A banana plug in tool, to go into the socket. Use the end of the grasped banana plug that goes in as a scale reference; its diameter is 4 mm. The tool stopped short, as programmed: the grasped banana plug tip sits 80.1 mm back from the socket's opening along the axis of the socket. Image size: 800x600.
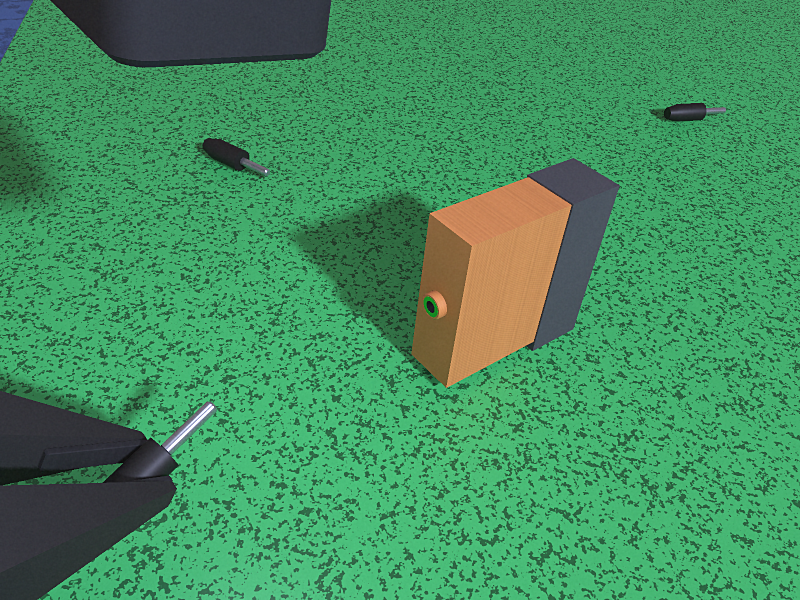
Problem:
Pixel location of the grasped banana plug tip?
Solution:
[213, 404]

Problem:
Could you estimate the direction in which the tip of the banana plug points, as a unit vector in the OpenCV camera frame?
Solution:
[0.64, -0.65, 0.41]

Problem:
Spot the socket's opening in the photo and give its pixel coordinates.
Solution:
[430, 306]

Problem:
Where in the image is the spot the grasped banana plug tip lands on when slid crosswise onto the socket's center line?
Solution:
[213, 404]

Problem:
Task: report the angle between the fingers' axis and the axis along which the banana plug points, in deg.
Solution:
46

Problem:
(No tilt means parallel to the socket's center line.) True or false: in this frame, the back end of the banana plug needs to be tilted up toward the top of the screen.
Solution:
True

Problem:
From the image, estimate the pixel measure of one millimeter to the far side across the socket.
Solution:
1.6

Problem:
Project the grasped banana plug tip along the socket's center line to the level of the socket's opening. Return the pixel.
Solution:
[430, 306]

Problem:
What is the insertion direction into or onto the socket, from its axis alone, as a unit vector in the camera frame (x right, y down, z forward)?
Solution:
[0.79, -0.34, 0.50]

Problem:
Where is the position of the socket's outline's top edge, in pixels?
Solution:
[427, 300]

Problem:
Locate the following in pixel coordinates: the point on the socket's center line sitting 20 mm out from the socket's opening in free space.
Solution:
[383, 328]

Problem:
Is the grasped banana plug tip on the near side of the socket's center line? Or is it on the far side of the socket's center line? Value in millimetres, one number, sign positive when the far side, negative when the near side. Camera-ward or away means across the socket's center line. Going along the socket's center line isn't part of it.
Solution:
0.0

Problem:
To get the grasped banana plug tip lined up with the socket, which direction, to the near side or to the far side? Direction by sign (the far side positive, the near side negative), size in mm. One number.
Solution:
0.0

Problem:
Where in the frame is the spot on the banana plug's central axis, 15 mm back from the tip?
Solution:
[173, 443]
